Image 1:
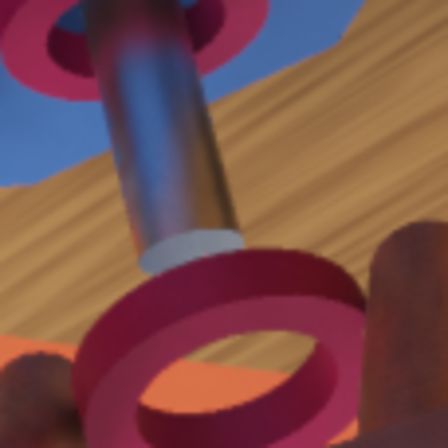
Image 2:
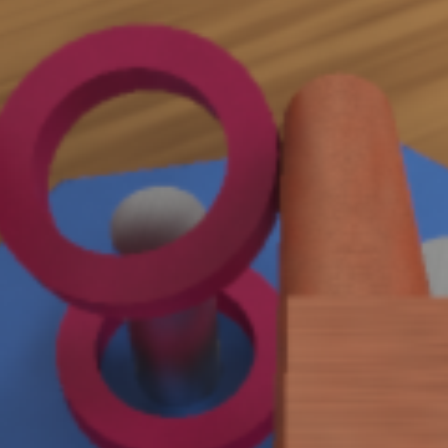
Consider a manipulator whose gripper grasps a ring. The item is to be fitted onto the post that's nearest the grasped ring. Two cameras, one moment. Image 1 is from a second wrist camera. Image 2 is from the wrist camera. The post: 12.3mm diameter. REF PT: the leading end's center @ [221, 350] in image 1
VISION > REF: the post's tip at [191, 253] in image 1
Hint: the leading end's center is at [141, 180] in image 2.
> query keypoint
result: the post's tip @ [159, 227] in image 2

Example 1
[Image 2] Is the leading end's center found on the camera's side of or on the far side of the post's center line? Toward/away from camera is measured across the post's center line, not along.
camera's side
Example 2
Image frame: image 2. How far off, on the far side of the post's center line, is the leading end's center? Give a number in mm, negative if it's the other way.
-2.0
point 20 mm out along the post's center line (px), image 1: [234, 416]
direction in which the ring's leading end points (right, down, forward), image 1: [-0.34, -0.67, 0.67]
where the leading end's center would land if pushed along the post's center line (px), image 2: [150, 241]
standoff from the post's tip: 13.0 mm
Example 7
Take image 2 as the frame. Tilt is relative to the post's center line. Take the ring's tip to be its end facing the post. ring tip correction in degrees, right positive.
-10
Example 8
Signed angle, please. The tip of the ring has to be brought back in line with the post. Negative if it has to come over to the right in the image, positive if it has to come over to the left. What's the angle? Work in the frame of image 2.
10°
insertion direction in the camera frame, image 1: [-0.28, -0.85, 0.44]
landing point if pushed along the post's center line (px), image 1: [193, 244]
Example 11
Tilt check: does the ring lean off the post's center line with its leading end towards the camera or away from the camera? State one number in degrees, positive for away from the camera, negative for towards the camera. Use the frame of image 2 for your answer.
14
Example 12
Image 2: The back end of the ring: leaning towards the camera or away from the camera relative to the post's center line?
towards
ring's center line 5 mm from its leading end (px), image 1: [233, 385]
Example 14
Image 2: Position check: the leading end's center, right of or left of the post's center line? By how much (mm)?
left, 1.4 mm
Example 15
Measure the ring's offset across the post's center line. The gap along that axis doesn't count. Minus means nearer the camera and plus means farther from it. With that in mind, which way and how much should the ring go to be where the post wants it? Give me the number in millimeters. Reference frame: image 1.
+2.3 mm
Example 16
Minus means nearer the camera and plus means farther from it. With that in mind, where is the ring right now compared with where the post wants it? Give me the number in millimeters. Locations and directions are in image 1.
-2.3 mm
